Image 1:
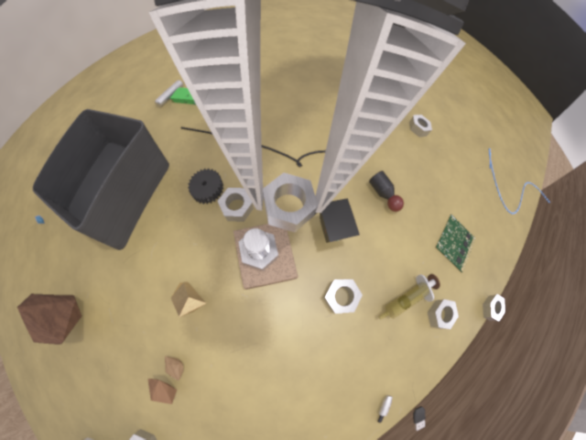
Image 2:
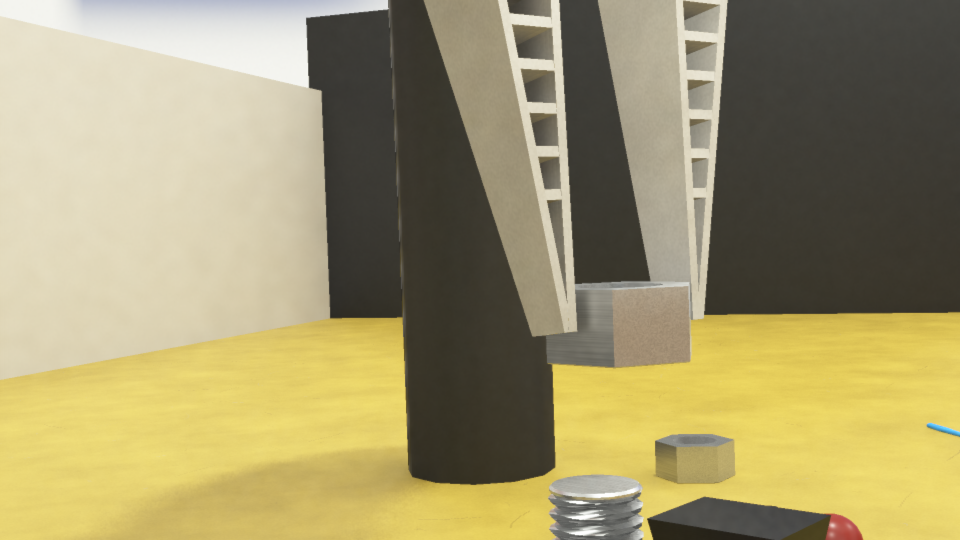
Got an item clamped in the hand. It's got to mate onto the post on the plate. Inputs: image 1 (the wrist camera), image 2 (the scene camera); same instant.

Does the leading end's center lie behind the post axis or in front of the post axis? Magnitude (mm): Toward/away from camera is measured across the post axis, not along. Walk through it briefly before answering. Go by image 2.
Image 2: leading end at (621, 358), post at (595, 484)
Image 1: leading end at (288, 207), post at (255, 239)
Let g be the gap along the axis, d the offset away from image 2's camera, and s the offset to the right in image 2
s ≈ 6.5 mm
In image 2 it looks 28.5 mm out along the axis: 0.98 g + 0.22 d = 28.5
In image 1 it looks 28.7 mm across the axis (right is positive): 0.88 d + 0.48 s = 28.7
Solving: g = 22.6 mm, d = 29.1 mm
=> Behind, 29.1 mm
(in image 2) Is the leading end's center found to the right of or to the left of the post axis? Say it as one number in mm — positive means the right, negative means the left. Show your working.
Leading end at (621, 358), post at (595, 484)
Gap along the axis ≈ 22.7 mm
Pushed straight on, it lands at (623, 455)
Its miss has a component of 29.7 px to the right
Scale that way ≈ 4.56 px/mm
Offset = 29.7 / 4.56 = 6.5 mm
=> +6.5
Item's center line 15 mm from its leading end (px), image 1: (289, 198)
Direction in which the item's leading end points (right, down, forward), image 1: [-0.07, 0.34, 0.94]
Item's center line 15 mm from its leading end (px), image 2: (619, 294)
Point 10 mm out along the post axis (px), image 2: (593, 436)
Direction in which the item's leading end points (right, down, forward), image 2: [0.03, 1.00, 0.03]
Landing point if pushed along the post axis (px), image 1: (287, 219)
